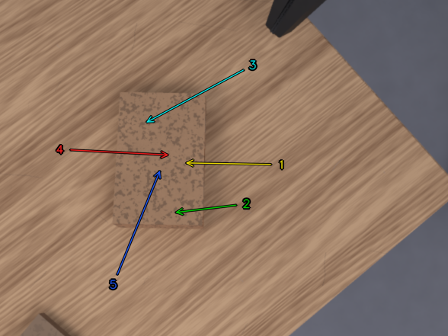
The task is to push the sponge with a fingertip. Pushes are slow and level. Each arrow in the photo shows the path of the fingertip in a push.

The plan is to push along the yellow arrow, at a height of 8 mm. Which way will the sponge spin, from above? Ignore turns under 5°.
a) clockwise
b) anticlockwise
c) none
c
